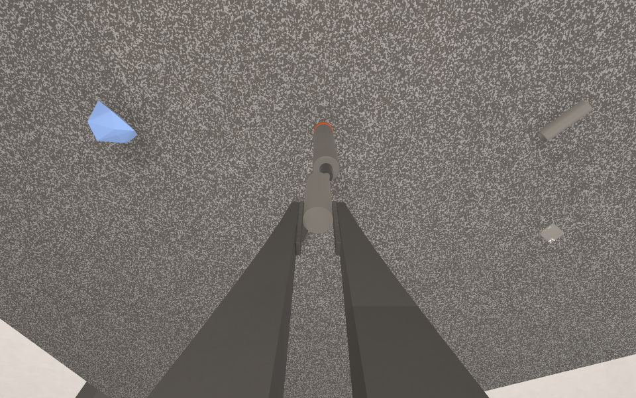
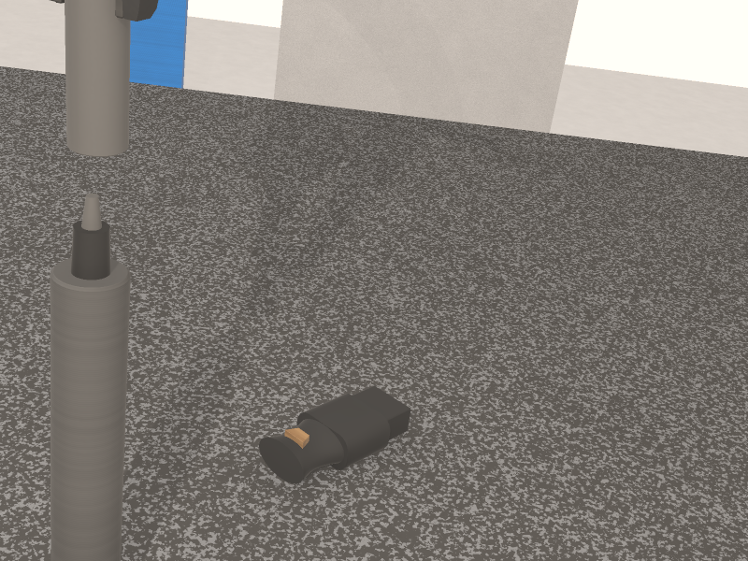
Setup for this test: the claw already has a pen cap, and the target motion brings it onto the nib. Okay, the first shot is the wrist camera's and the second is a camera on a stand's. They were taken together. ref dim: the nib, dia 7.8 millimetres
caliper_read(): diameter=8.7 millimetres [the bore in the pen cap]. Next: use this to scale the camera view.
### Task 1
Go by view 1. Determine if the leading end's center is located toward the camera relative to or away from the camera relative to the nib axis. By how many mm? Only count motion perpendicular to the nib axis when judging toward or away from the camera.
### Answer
toward, 4.6 mm
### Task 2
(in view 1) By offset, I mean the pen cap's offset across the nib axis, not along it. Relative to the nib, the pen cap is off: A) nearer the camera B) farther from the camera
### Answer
A
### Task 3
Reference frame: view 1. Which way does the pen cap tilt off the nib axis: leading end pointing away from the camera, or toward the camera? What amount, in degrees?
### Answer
away, 2°
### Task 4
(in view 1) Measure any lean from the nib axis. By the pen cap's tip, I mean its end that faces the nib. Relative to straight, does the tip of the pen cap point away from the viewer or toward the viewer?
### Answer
away
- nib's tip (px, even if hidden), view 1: [326, 181]
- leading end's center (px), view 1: [318, 183]
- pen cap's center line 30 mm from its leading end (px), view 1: [318, 213]
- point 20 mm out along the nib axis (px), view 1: [327, 199]
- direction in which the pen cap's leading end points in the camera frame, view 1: [0.00, -0.42, 0.91]
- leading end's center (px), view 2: [98, 146]
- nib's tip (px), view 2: [92, 195]
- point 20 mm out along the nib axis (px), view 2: [93, 94]
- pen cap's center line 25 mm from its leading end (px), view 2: [97, 9]
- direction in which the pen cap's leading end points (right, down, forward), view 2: [-0.12, 0.88, 0.46]
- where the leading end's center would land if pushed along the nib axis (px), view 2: [96, 208]
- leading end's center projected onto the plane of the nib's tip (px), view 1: [318, 173]
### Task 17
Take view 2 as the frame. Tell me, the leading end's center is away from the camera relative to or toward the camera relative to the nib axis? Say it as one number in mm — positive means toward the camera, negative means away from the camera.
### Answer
+6.2
